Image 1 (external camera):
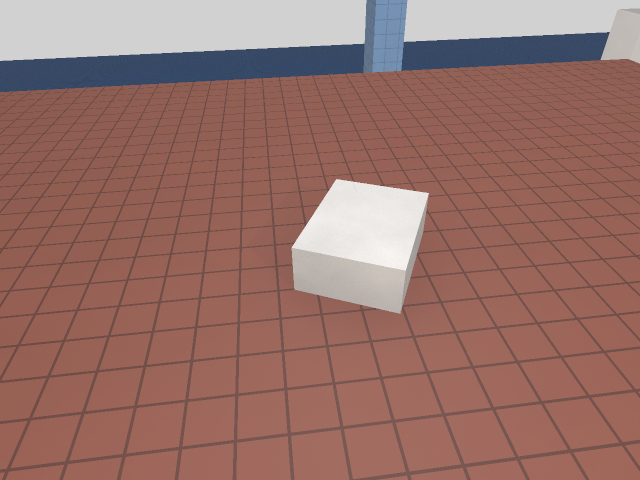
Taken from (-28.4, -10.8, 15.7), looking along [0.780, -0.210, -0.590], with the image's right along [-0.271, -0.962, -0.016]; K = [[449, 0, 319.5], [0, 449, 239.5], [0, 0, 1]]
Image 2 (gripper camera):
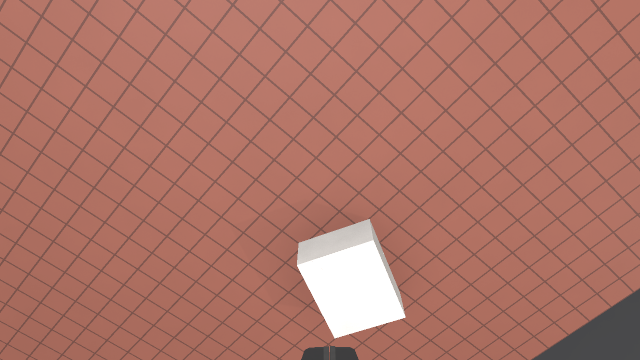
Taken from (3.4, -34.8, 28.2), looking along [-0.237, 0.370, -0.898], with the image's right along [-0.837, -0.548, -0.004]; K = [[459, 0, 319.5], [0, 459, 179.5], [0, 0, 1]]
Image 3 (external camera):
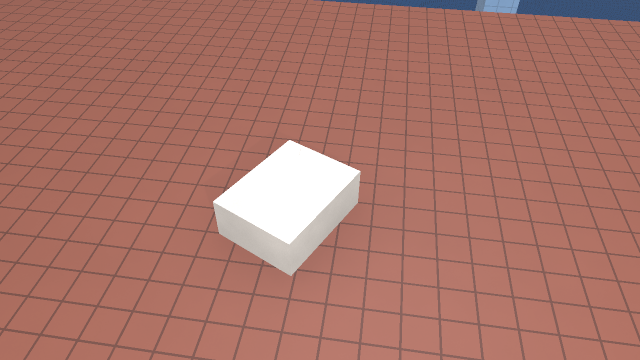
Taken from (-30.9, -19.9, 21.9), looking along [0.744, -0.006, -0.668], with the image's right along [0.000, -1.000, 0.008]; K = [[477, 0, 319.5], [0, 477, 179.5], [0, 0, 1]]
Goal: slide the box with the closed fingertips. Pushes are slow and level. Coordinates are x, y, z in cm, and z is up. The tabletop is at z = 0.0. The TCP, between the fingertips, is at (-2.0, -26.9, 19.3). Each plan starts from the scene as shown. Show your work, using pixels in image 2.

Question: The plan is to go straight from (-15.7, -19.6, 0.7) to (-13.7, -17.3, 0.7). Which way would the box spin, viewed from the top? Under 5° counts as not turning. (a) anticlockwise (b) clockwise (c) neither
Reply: Center of mass: (351, 279)
Path: (422, 294) to (382, 302)
Looking along the push, its line passes 3.3 cm left of the center of mass.
Pushing on the left turns it clockwise.
Answer: b

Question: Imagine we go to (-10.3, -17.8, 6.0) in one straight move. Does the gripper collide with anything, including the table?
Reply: Path of the gripper's tip: (329, 353) to (354, 330)
Height above the table: 19.3 cm to 6.0 cm
Nothing is in the way.
Answer: No
